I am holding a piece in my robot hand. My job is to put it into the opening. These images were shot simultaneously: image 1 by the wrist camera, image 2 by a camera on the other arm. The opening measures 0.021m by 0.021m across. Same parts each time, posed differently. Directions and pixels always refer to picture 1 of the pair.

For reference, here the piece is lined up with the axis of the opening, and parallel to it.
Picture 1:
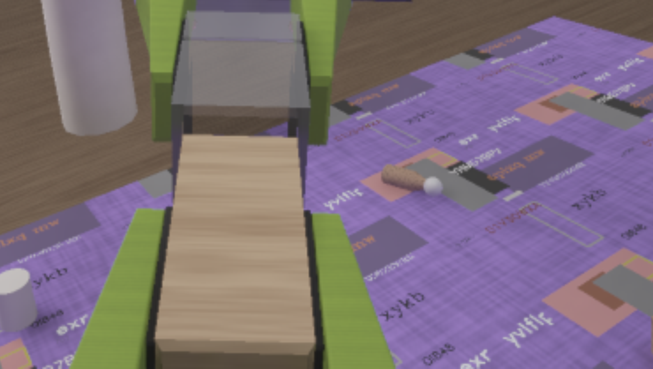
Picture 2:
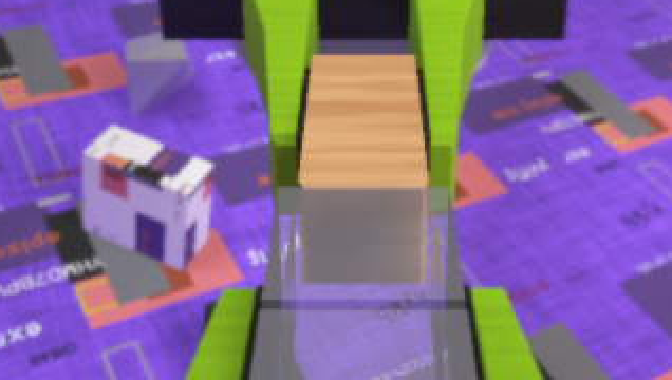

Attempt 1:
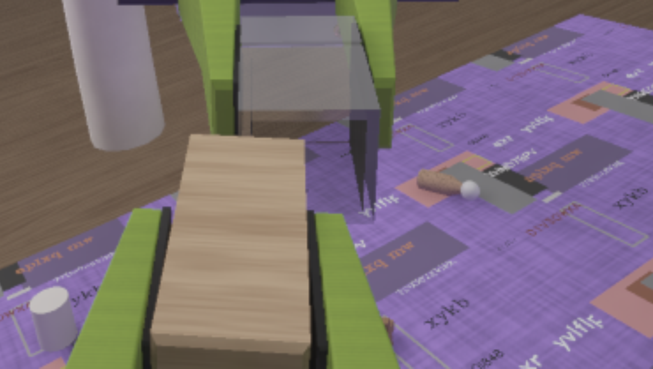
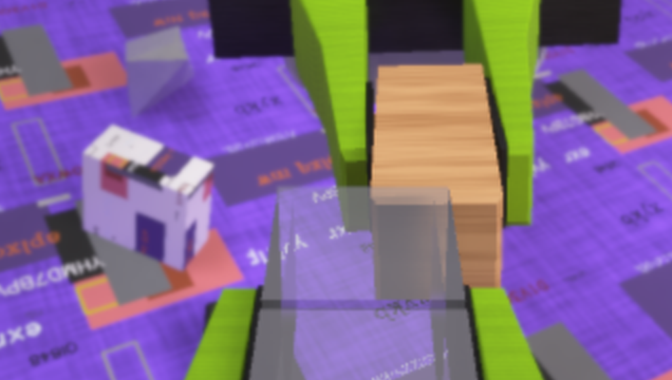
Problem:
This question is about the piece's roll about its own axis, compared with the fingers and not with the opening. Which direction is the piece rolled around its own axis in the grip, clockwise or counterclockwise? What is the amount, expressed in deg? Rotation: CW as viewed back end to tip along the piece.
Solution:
0.0°
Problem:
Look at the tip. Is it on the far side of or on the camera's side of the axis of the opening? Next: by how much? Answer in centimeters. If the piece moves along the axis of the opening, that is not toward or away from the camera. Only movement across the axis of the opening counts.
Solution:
Far side, 0.05 cm

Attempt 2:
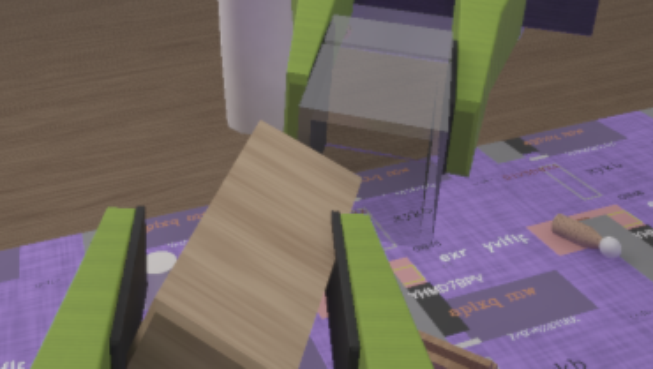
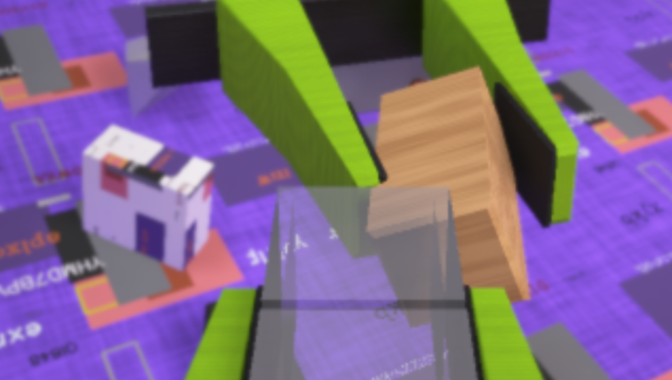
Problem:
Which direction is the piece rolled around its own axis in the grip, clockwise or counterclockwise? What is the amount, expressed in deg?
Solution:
Clockwise, 21.1°
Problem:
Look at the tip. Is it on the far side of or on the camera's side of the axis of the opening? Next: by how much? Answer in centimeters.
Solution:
Far side, 0.54 cm

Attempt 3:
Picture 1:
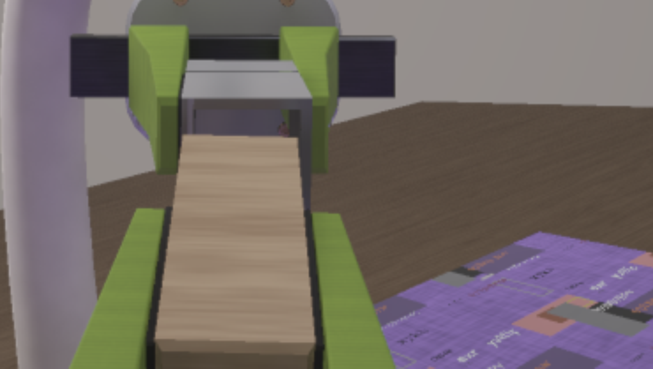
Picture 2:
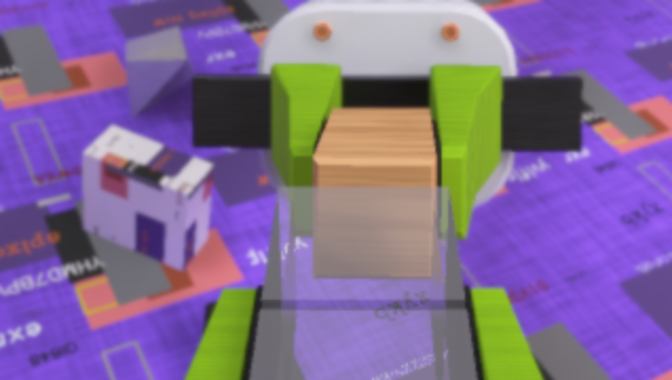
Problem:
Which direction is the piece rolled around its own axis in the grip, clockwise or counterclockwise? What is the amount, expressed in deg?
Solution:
0.0°

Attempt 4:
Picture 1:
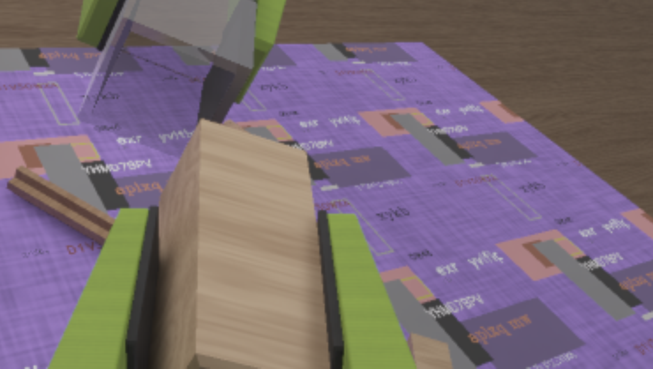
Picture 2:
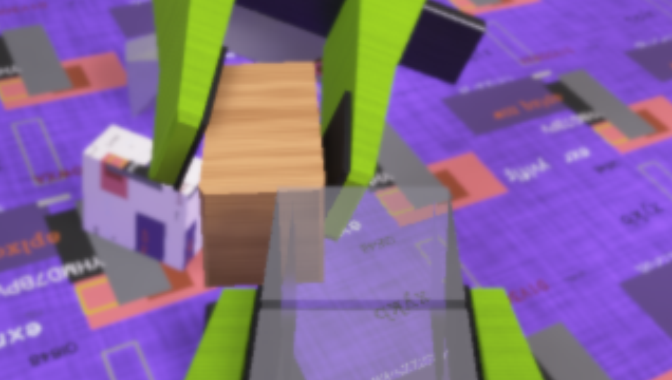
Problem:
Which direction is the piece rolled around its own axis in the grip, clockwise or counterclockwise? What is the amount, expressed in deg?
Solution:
Clockwise, 22.4°
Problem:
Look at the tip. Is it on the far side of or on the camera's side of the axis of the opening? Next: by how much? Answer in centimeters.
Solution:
Far side, 0.80 cm
